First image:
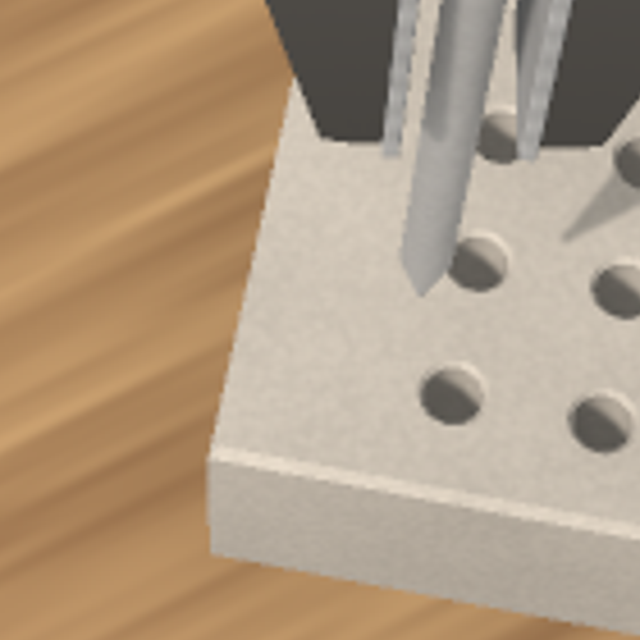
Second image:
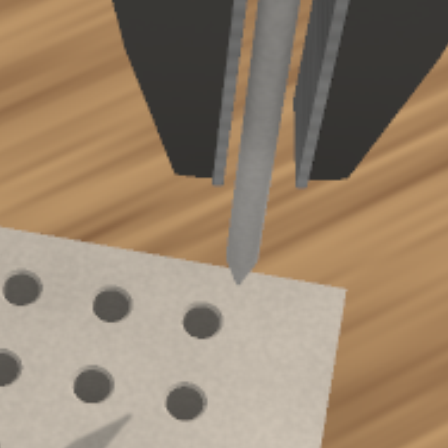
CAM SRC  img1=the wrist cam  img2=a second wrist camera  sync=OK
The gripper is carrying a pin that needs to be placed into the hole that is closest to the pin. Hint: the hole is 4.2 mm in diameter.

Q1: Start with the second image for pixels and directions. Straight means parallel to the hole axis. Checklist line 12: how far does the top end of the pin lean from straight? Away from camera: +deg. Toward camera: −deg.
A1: 2°
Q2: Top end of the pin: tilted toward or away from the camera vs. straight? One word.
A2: away
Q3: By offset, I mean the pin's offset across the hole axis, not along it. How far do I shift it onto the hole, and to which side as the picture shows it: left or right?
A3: 3.4 mm to the left
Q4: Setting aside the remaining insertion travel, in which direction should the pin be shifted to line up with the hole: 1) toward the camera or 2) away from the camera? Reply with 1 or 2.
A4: 2
